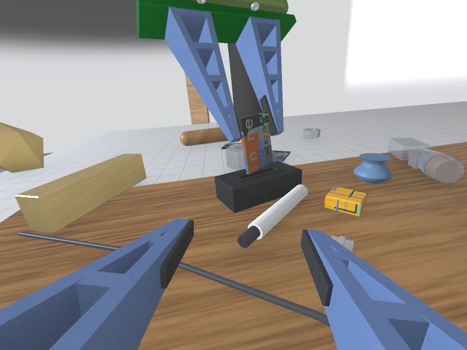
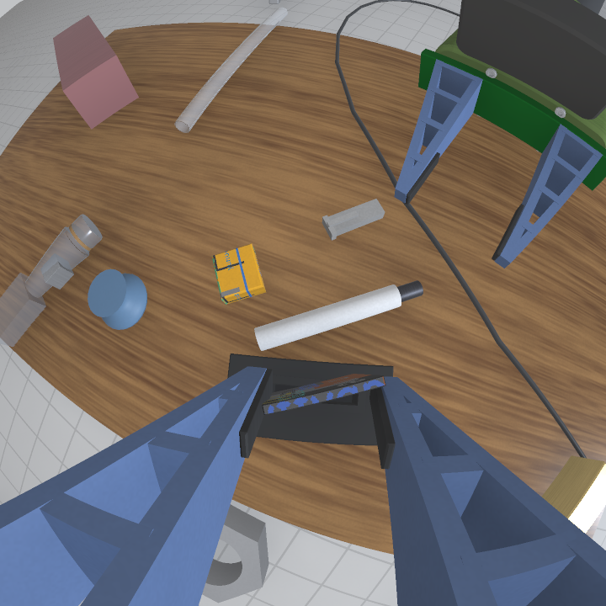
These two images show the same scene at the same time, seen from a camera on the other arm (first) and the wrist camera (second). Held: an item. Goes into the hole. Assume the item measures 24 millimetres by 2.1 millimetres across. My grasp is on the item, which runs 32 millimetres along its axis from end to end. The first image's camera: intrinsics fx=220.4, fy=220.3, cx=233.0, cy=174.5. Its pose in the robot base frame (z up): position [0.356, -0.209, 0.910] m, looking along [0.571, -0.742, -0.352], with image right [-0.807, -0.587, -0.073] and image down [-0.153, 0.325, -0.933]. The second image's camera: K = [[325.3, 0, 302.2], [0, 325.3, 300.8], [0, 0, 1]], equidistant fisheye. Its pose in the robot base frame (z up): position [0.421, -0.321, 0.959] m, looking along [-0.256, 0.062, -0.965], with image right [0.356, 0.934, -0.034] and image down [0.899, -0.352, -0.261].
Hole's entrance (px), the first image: [258, 172]
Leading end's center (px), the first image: [260, 167]
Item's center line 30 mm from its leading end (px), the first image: [254, 118]
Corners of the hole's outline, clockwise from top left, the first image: [238, 176], [273, 167], [277, 169], [242, 178]
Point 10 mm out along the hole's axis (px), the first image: [257, 157]
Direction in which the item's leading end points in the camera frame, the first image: [0.16, 0.93, 0.34]
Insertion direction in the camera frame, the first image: [0.07, 0.93, 0.35]
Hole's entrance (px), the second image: [313, 394]
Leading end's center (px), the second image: [313, 387]
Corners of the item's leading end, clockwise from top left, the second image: [271, 392], [353, 373], [354, 380], [273, 399]
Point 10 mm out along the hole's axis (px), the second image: [313, 395]
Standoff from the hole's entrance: 3.9 mm
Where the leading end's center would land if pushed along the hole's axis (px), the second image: [313, 387]
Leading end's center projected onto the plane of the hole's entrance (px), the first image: [260, 173]

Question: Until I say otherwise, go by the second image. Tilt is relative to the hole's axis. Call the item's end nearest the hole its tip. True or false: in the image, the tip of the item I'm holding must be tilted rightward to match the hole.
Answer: True

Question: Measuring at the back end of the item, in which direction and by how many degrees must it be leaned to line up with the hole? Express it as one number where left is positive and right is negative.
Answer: +3.9°

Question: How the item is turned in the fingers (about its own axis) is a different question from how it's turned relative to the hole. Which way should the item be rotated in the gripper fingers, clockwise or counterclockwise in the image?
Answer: Clockwise

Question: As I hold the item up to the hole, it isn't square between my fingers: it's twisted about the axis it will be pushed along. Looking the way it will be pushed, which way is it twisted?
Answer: Counterclockwise

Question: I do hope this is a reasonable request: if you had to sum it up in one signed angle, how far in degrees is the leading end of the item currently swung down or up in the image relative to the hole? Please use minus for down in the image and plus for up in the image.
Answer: +3.2°

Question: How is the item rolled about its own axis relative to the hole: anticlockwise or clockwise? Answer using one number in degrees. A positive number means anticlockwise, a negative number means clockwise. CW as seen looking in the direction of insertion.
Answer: 17.8

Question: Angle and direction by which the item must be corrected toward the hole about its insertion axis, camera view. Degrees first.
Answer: 17.8° clockwise

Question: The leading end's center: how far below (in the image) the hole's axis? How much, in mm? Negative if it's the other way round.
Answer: -2.3

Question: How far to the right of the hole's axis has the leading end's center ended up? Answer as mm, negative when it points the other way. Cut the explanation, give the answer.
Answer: 0.1

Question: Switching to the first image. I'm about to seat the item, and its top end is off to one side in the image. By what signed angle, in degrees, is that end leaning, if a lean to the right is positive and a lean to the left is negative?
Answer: -5.0°

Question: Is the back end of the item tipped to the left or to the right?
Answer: left

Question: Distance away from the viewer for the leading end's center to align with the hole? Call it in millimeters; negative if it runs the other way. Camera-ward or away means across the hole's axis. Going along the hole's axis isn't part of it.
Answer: 1.8
